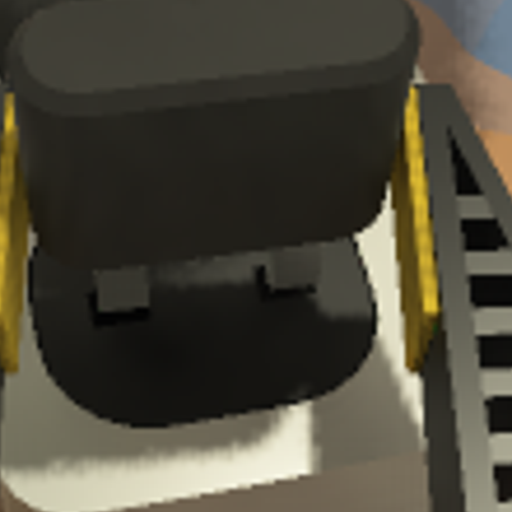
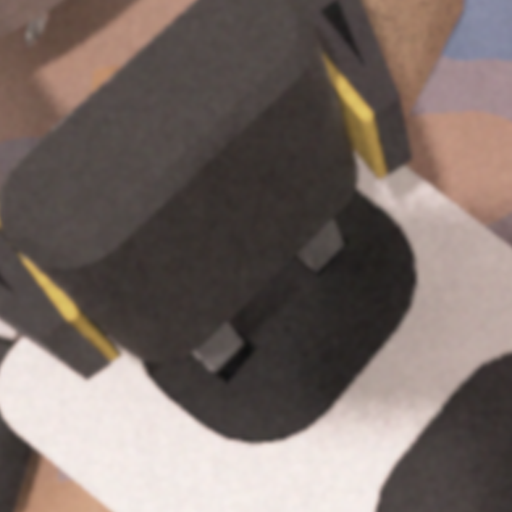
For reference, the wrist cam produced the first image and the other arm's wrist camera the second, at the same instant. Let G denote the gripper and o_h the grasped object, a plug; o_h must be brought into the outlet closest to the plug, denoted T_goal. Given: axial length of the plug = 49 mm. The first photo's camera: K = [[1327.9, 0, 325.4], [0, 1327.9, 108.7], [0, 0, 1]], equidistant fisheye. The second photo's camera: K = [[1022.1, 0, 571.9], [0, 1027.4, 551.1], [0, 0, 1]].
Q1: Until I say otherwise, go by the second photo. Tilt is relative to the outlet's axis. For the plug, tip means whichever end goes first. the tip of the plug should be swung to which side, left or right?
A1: right
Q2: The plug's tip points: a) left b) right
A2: a
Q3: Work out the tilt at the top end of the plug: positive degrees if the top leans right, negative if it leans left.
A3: +2°
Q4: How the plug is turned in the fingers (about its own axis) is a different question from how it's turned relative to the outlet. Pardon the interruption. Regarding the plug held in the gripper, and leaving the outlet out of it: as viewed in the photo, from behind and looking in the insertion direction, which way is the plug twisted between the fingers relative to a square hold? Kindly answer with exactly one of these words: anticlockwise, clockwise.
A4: anticlockwise
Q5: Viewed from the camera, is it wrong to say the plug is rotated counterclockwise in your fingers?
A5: No
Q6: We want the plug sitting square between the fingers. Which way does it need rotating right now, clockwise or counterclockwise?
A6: It needs rotating clockwise, by 10°.
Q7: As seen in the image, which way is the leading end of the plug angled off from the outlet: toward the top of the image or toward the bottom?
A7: bottom
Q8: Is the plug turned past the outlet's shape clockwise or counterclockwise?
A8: clockwise
